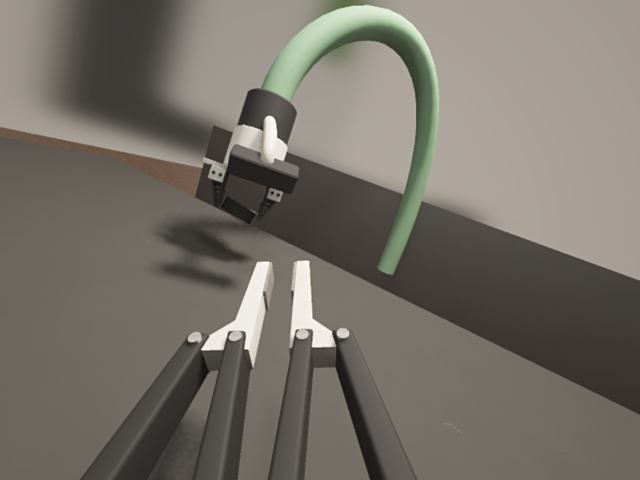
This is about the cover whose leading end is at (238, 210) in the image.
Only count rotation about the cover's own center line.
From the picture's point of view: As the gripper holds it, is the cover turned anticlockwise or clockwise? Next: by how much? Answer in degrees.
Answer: clockwise, 15 degrees
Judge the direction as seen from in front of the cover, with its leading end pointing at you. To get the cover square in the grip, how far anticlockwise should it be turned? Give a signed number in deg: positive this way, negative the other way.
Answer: 15
